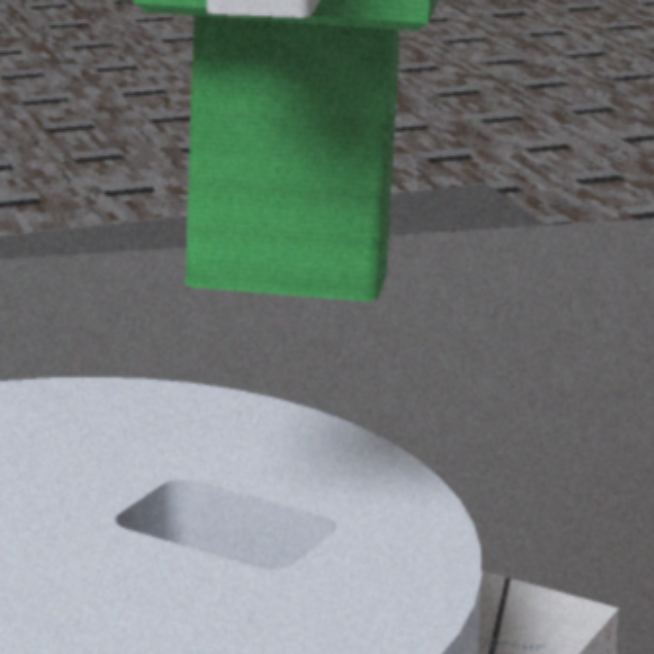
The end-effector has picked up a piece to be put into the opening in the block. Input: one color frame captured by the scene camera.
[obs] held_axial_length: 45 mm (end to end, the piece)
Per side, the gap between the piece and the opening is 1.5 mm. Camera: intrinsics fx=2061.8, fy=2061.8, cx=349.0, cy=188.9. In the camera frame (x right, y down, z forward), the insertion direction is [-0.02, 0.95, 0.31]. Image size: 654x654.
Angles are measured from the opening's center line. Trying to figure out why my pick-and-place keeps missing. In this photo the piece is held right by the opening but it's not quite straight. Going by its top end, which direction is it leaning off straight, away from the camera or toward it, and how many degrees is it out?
Away from the camera, 4°
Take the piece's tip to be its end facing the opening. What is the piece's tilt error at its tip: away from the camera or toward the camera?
The tip is off by 4° toward the camera.
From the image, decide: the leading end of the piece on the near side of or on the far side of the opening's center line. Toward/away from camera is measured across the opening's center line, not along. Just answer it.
near side
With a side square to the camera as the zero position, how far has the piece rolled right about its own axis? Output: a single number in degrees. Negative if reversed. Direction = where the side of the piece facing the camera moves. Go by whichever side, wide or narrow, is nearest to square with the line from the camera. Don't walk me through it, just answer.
-7
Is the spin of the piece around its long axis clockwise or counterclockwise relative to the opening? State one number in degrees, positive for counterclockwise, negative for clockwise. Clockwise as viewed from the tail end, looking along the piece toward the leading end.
23
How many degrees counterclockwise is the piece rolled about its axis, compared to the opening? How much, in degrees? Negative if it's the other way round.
23
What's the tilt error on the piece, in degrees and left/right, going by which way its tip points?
2° left
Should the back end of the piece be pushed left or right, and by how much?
Left, 2°
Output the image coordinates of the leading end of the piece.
(287, 279)
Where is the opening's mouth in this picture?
(225, 522)
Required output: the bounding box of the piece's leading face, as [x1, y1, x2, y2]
[182, 256, 387, 302]
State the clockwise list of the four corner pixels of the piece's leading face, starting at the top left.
(202, 256), (387, 271), (377, 302), (182, 286)
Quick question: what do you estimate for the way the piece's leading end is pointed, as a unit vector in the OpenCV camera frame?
[-0.05, 0.97, 0.25]
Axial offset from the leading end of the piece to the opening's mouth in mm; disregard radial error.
32.5 mm
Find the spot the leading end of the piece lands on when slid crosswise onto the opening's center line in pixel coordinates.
(225, 260)
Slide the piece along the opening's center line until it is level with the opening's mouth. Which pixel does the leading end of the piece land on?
(285, 545)
